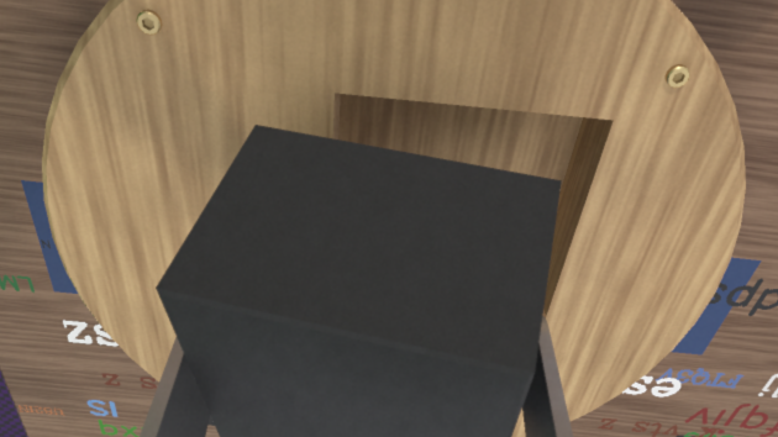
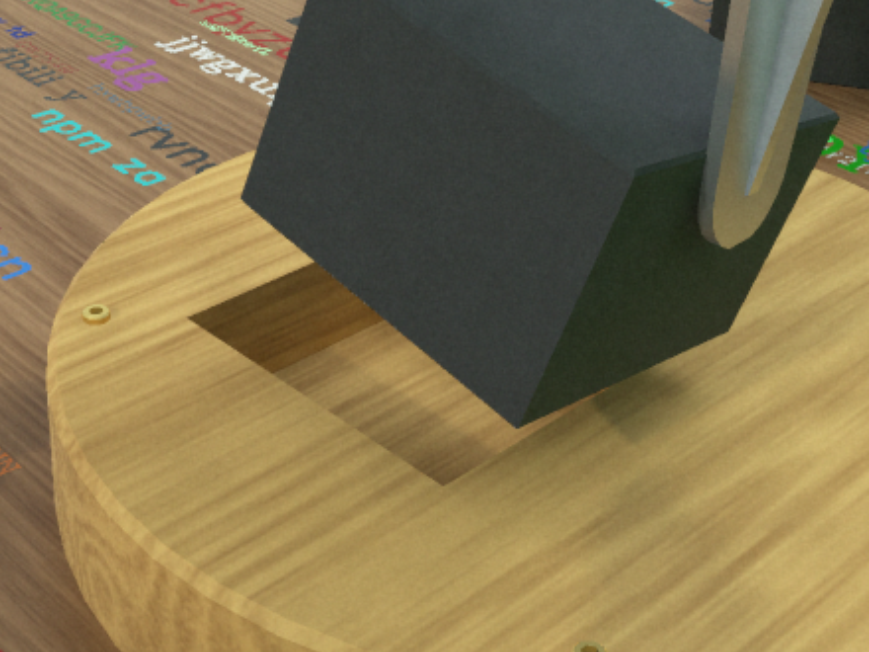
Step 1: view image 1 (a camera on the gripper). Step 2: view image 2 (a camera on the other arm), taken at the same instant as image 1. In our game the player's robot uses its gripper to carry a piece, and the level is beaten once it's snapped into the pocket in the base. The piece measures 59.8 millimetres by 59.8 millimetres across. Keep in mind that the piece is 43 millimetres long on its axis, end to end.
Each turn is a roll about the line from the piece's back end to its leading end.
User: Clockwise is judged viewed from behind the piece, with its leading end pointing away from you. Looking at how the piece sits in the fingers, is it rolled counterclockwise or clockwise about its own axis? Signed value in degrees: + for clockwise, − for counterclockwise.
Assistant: 1
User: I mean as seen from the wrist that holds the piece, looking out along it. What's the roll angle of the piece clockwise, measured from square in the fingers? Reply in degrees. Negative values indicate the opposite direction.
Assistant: 1
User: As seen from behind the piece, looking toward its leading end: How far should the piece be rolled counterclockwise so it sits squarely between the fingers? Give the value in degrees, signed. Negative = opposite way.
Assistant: 1
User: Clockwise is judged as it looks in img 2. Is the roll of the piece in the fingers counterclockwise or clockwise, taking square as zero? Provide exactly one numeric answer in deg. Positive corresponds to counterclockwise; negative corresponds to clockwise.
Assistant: -1
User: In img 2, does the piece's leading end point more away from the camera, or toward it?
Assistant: Away
